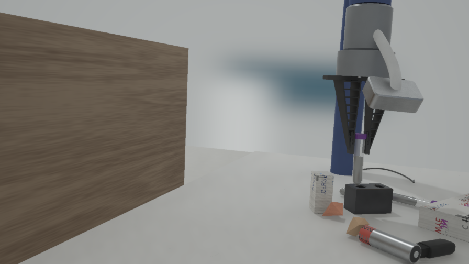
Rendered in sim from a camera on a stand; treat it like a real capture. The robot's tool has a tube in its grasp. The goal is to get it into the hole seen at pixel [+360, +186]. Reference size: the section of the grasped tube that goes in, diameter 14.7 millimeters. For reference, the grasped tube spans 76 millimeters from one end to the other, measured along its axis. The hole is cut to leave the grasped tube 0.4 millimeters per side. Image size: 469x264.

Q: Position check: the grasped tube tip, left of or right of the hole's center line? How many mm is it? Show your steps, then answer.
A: Tip at [356, 184], hole at [360, 186]
Gap along the axis ≈ 3.7 mm
Pushed straight in, it lands at [356, 187]
Its miss has a component of 3.6 px left
Scale that way ≈ 0.7 px/mm
Offset = 3.6 / 0.7 = 5.1 mm
Answer: 5.1 mm left

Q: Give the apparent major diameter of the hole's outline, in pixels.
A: 11

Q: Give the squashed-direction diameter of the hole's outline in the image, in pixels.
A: 2

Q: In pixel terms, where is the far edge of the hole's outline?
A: [360, 185]

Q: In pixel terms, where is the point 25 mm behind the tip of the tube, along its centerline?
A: [357, 168]

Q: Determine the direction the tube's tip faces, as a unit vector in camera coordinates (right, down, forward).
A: [-0.03, 0.99, 0.12]
